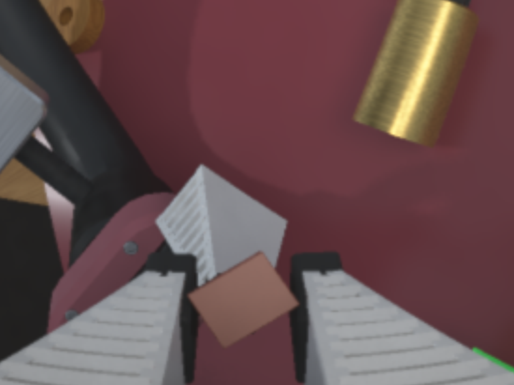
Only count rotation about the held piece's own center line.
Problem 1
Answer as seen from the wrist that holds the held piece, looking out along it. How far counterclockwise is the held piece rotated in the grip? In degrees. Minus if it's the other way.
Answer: 32
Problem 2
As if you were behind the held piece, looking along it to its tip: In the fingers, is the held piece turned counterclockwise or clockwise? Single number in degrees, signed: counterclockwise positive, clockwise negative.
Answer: 32
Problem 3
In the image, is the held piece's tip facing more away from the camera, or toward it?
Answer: away
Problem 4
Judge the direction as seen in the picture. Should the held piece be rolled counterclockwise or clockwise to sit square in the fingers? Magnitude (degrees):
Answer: clockwise, 32 deg
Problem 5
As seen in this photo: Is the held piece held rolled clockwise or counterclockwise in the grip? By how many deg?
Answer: counterclockwise, 32 deg
